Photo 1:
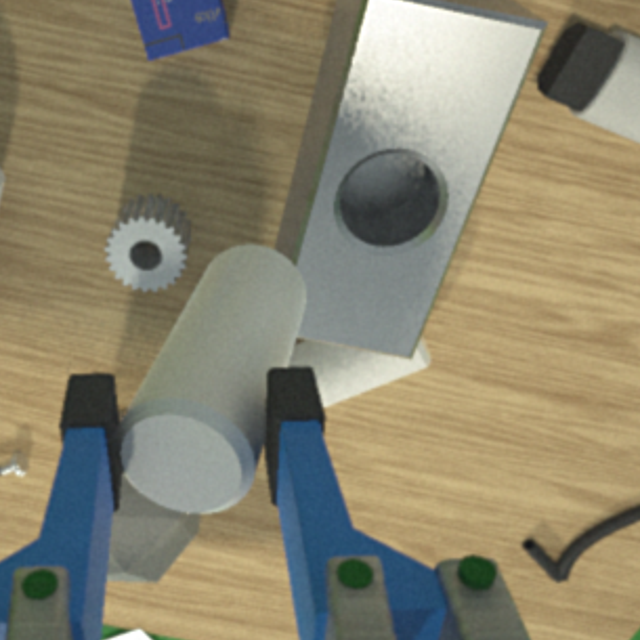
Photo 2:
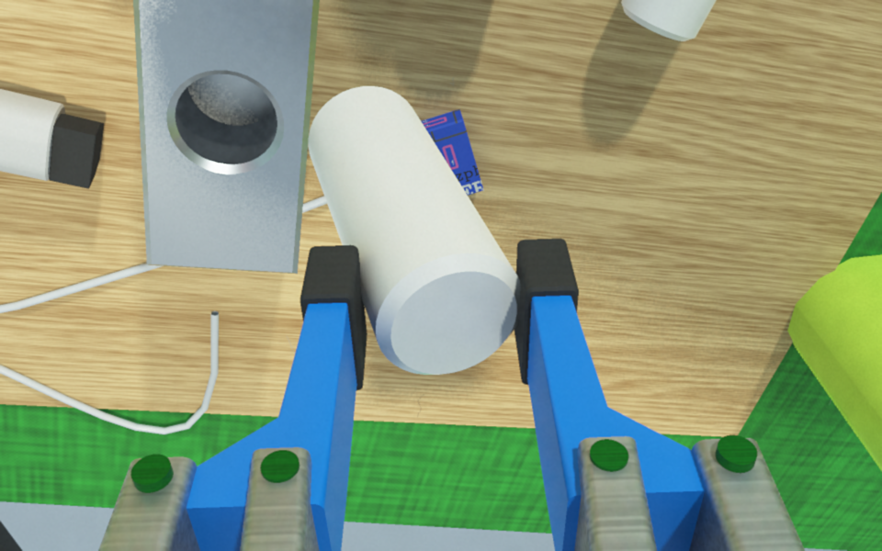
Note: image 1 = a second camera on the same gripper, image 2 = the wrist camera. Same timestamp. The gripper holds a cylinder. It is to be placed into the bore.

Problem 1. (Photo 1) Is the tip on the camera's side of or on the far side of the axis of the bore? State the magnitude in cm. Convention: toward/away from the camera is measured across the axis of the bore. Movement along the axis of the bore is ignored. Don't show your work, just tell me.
0.27 cm to the far side

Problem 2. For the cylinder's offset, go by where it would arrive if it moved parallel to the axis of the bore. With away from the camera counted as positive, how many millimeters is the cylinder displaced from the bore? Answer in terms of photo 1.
2.7 mm

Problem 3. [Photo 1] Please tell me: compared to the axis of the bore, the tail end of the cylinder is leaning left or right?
Left

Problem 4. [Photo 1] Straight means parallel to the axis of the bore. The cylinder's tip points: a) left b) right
b
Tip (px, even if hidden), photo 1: [255, 290]
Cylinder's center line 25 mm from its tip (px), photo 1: [232, 342]
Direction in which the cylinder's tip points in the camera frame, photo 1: [0.25, -0.55, 0.80]
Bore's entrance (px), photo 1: [390, 204]
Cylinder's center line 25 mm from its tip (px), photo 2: [390, 191]

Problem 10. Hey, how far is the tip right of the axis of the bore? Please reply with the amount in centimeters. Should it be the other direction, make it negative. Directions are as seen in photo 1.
-3.61

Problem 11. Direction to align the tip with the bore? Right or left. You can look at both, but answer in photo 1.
Right
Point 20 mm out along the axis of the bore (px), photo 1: [400, 235]
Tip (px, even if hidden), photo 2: [363, 135]
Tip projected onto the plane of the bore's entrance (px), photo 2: [357, 79]
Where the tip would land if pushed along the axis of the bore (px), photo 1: [257, 237]

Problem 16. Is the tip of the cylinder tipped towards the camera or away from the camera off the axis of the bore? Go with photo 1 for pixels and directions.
Away
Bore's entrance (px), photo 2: [226, 124]
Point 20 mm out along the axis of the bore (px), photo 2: [218, 161]
